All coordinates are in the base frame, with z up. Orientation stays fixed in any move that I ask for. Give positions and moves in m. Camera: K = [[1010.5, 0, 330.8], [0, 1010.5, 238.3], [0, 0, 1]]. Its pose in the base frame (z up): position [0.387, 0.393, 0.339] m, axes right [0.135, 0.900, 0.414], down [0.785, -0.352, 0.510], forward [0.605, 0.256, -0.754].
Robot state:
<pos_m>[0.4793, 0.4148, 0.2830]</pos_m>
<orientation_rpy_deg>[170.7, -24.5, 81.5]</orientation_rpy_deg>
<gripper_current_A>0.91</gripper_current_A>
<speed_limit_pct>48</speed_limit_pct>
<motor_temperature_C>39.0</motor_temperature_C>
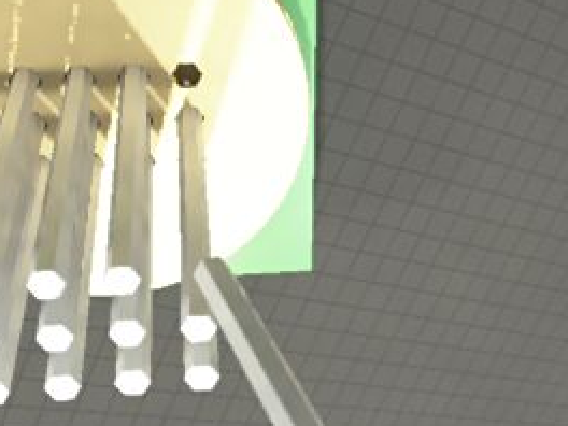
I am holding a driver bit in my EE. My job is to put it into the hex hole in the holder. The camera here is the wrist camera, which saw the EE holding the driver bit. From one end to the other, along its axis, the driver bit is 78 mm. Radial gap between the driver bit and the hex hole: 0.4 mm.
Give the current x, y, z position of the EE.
[0.4793, 0.4148, 0.2830]
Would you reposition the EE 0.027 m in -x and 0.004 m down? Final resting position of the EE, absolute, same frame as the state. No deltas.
[0.4523, 0.4148, 0.2790]
